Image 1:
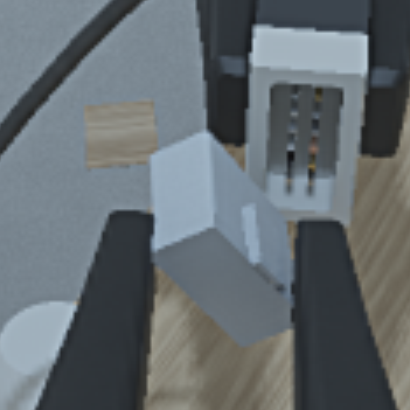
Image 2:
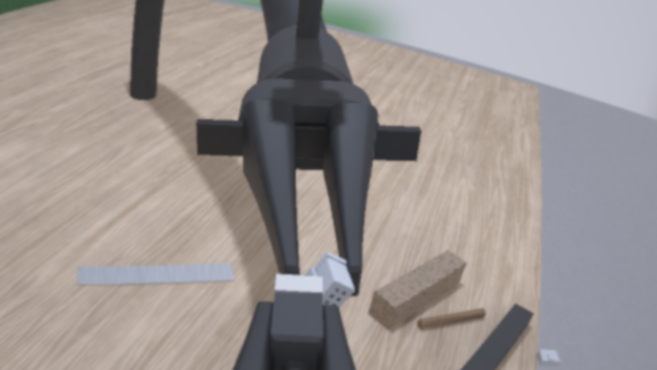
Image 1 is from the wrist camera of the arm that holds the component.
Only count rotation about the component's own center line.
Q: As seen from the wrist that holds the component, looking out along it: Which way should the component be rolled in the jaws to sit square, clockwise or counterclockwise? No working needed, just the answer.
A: clockwise
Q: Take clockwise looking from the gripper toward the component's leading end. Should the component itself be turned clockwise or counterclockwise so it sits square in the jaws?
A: clockwise
